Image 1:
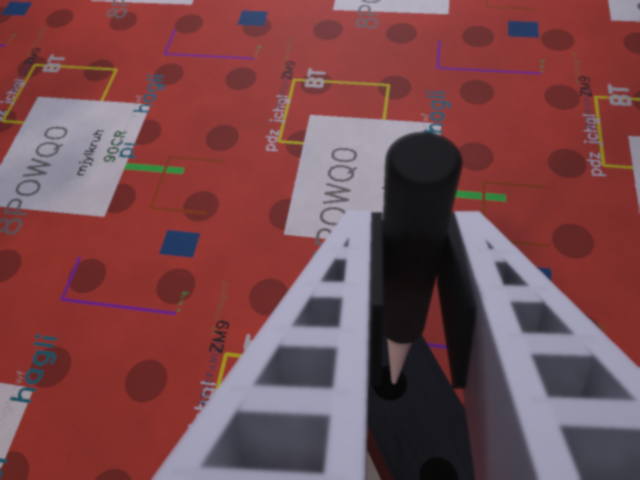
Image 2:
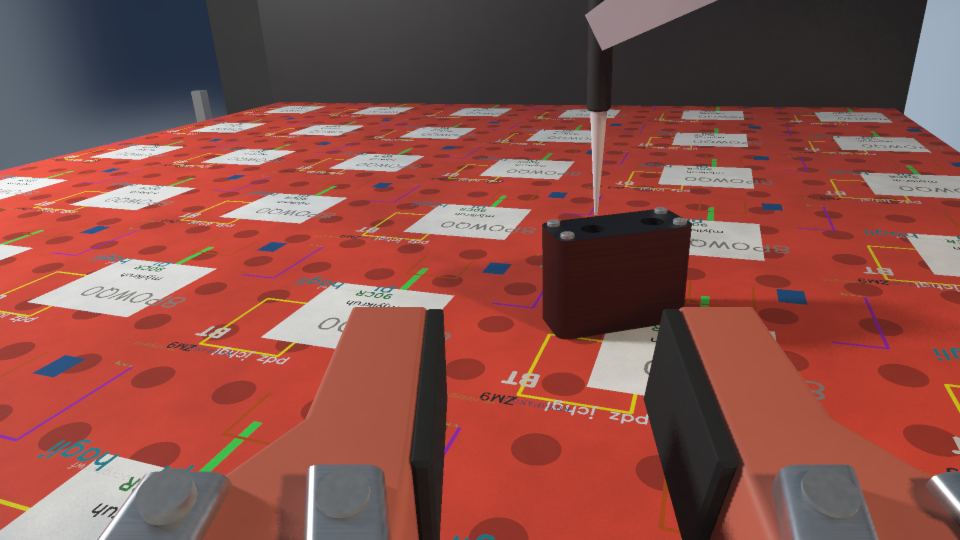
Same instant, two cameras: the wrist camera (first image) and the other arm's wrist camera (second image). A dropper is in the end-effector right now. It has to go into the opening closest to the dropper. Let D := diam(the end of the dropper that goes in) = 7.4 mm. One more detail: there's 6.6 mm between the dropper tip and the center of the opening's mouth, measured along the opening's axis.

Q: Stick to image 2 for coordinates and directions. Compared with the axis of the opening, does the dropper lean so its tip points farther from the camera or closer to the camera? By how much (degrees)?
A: 0°

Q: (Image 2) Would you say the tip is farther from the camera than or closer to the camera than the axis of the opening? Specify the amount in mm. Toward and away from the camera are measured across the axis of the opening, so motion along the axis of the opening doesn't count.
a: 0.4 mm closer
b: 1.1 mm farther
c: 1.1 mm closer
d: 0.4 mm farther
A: b

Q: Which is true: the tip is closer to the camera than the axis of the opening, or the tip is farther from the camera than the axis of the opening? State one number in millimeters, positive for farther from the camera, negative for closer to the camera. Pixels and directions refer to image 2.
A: 1.1

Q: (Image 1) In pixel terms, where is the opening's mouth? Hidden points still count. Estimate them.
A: (389, 382)

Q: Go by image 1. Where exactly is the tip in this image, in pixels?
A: (394, 381)

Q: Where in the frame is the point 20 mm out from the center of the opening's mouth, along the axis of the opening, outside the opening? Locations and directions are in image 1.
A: (391, 363)

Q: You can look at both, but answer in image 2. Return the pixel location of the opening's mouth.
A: (592, 228)

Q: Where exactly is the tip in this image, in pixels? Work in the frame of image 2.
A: (595, 214)

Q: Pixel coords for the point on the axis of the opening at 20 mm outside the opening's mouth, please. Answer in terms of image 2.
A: (593, 187)

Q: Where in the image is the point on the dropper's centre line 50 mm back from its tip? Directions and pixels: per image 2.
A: (598, 105)

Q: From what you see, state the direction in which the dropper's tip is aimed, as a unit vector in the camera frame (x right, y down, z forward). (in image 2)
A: [0.04, 0.92, 0.38]

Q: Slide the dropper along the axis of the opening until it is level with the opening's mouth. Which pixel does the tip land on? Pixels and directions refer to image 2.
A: (595, 228)

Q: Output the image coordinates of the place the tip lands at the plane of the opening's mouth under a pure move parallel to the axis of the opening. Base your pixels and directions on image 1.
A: (393, 386)
